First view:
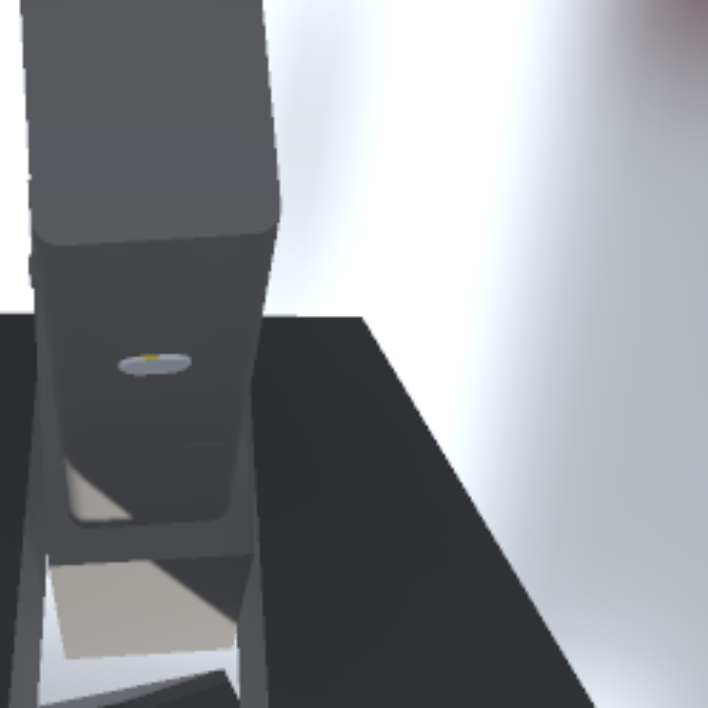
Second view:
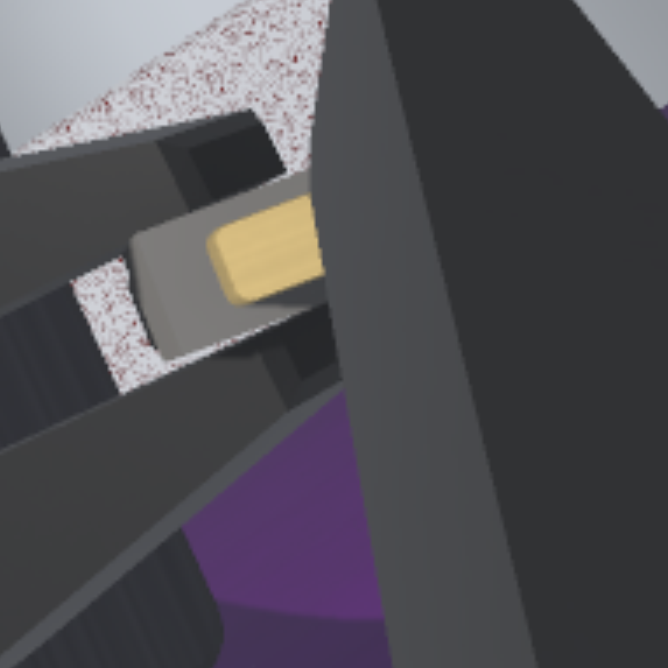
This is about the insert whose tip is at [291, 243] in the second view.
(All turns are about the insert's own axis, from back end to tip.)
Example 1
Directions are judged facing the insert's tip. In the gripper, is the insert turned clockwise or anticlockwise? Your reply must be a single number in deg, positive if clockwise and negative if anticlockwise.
4

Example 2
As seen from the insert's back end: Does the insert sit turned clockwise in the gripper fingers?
No

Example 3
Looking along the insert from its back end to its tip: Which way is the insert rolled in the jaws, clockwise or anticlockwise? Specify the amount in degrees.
4° anticlockwise
